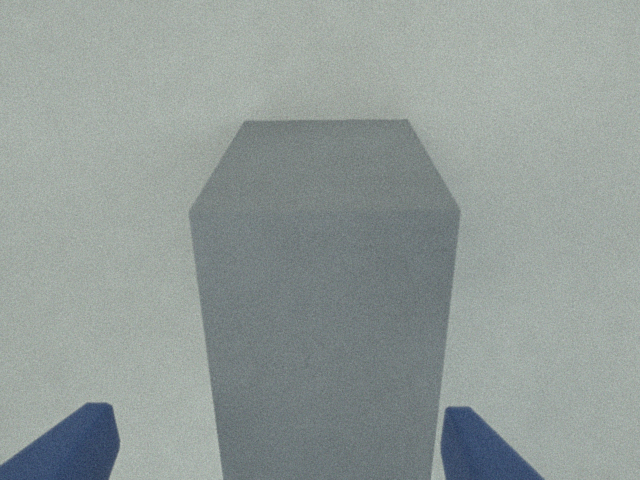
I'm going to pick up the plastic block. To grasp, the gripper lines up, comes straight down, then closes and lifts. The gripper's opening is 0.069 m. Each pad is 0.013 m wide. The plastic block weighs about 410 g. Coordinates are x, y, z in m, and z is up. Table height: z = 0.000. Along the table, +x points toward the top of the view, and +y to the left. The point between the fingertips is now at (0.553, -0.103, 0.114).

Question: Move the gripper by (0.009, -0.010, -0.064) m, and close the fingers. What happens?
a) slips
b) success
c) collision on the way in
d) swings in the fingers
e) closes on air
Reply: b

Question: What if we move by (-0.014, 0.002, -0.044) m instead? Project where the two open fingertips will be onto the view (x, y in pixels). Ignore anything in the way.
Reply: (171, 347) and (403, 349)

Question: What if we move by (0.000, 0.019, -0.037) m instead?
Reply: (97, 322) and (347, 324)

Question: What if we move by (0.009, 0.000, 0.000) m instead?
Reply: (108, 389) and (447, 392)

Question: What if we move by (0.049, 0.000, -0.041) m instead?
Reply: (143, 145) and (430, 146)

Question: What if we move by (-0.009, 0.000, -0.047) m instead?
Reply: (178, 328) and (409, 330)

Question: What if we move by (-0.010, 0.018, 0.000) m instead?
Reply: (42, 455) and (355, 459)

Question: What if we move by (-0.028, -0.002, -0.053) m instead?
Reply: (194, 366) and (407, 368)
